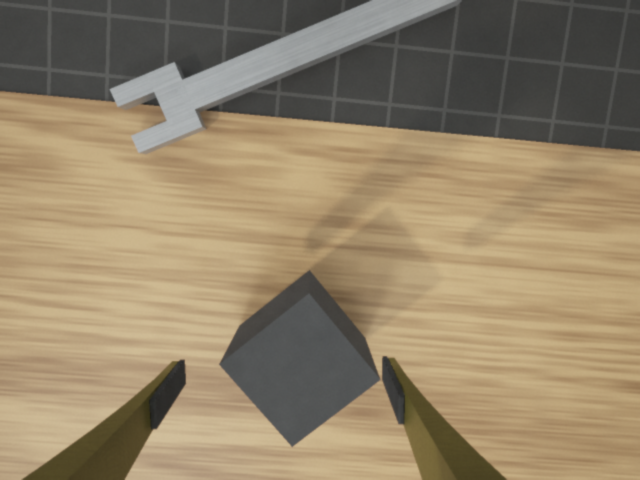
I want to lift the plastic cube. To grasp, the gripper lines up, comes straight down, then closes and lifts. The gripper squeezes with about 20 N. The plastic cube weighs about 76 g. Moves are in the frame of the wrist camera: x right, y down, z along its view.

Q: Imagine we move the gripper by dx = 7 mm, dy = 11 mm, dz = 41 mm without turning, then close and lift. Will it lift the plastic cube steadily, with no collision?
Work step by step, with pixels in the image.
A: Open fingertips: (232, 366) and (384, 363)
Their height above the table: 15 mm
Way in: clear.
The fingers overlap it by 28 mm from their tips.
They meet a corner or a slope.
That's too steep for friction to hold.
Answer: No

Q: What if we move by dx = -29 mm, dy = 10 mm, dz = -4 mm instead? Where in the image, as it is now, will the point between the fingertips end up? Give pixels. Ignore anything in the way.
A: (197, 402)

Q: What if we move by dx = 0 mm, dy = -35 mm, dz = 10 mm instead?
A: (286, 267)
